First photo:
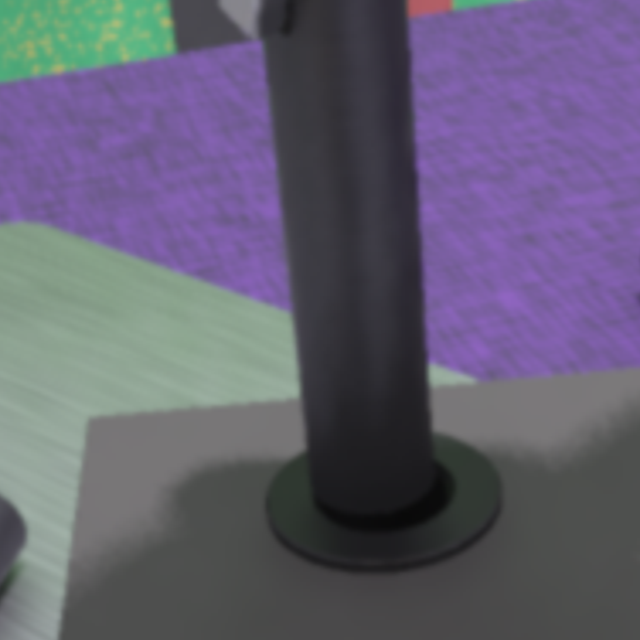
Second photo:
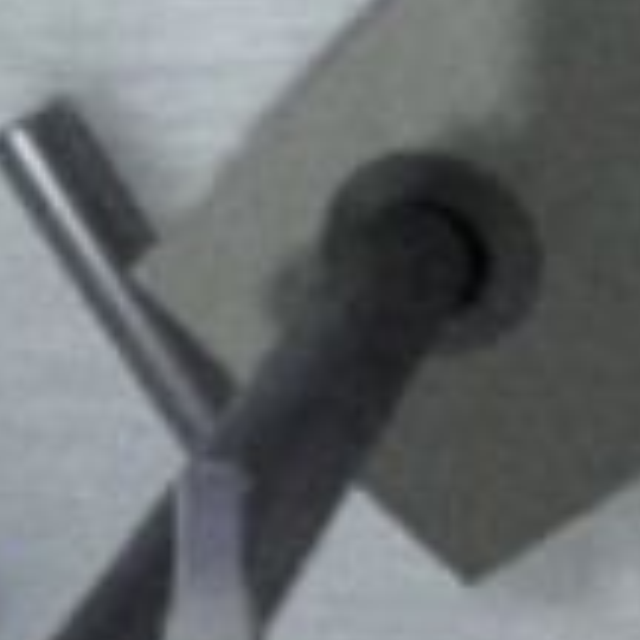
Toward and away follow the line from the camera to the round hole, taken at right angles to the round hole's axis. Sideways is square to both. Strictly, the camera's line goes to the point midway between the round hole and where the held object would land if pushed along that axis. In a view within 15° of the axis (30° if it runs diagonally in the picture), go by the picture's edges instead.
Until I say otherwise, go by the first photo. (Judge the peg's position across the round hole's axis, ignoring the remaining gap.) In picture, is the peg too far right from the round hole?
No
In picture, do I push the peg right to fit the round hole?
Yes
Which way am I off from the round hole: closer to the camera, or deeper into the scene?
Deeper into the scene.
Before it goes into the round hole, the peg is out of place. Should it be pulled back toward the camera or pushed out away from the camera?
Pulled back
